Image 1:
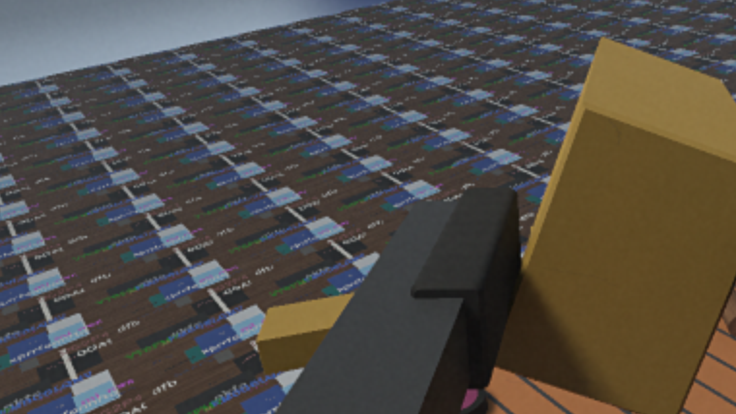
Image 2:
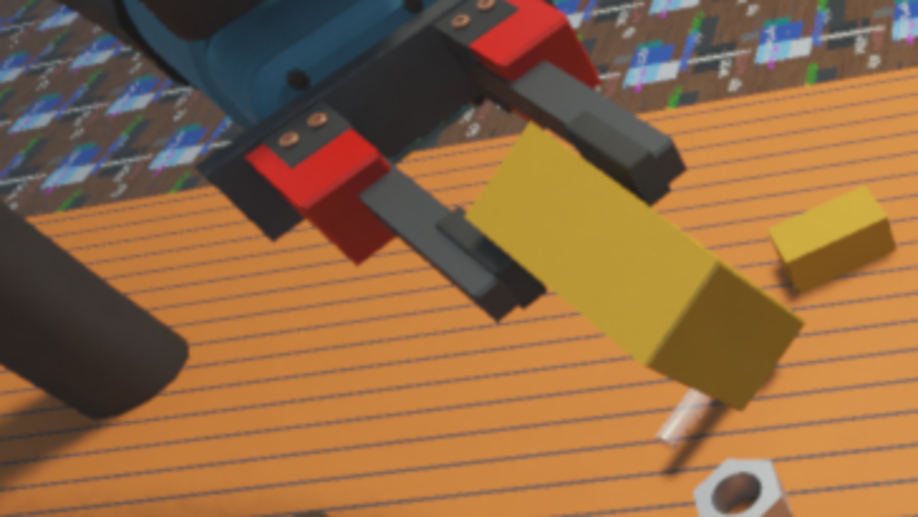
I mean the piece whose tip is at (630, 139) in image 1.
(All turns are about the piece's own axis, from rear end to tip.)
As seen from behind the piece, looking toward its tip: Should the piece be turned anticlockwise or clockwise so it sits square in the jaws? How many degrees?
anticlockwise, 21°

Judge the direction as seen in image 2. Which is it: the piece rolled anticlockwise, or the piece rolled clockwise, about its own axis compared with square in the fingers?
anticlockwise

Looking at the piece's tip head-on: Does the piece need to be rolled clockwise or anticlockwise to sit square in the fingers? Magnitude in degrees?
clockwise, 21°
